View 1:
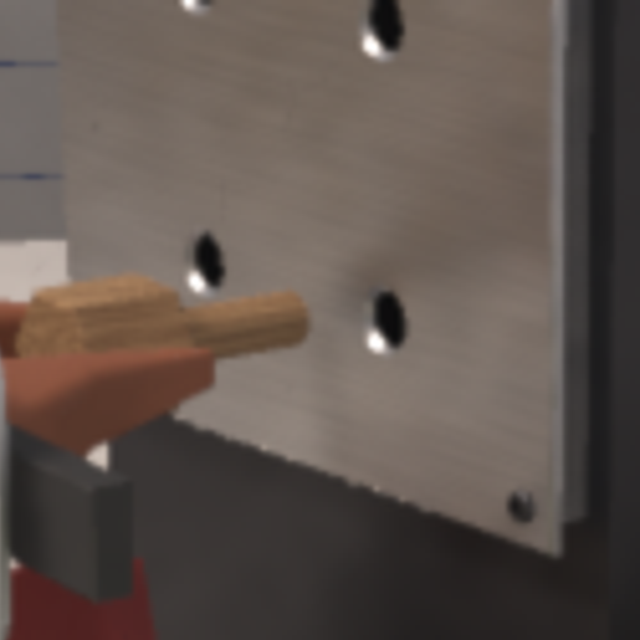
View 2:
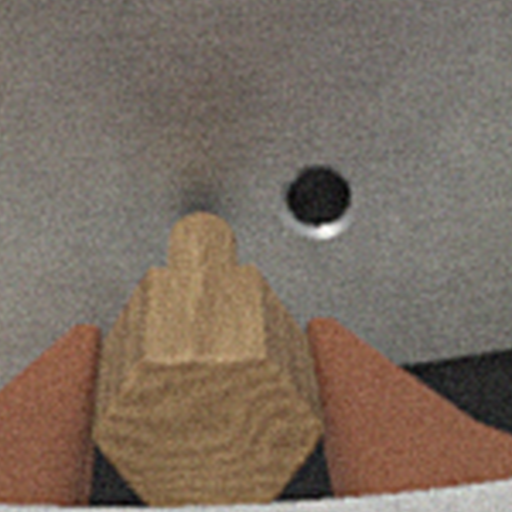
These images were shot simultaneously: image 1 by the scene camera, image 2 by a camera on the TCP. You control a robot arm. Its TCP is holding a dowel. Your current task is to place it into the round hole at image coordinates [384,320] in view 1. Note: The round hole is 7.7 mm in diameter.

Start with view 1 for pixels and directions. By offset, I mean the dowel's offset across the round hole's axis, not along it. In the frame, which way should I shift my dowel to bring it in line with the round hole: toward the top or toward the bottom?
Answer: bottom
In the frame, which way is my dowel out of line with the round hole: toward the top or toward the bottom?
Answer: top
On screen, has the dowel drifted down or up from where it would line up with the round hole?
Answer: Up
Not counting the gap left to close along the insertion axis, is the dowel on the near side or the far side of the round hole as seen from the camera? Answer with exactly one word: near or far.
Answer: far
